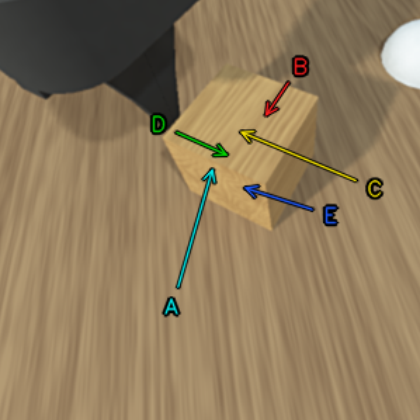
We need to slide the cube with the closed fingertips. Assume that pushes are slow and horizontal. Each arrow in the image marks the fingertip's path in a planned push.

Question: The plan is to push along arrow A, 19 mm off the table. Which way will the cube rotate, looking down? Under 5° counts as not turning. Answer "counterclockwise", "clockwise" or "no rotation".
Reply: clockwise
